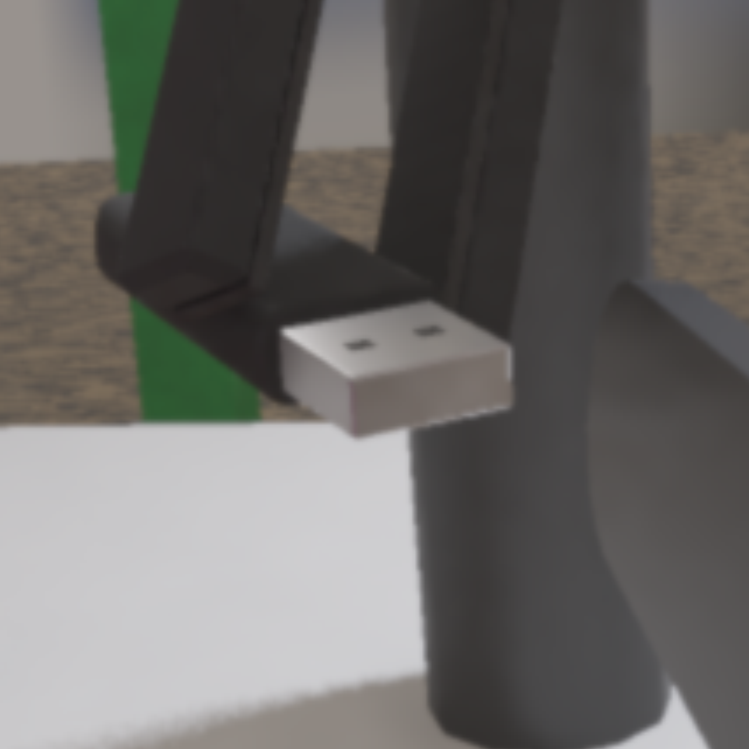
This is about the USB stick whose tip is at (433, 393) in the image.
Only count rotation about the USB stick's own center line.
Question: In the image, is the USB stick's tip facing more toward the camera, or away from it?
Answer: toward
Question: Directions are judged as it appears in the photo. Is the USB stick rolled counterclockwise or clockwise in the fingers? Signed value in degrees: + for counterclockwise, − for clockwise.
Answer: 31
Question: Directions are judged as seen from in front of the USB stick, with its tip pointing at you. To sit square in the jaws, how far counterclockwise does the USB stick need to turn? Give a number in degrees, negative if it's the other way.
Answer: -31
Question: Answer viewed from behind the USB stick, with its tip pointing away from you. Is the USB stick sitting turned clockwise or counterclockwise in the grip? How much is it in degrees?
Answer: 31 deg clockwise
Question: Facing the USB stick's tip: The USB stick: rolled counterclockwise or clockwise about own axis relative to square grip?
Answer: counterclockwise
